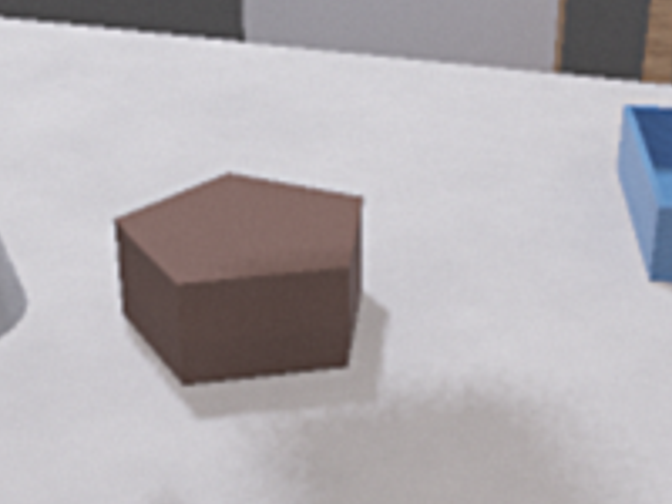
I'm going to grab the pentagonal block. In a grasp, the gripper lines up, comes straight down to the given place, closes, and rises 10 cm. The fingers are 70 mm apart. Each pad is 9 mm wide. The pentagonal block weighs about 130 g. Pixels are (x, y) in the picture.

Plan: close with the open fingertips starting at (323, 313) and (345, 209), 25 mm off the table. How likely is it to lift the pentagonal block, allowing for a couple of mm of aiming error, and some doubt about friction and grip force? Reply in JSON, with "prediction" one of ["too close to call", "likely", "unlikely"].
{"prediction": "likely"}
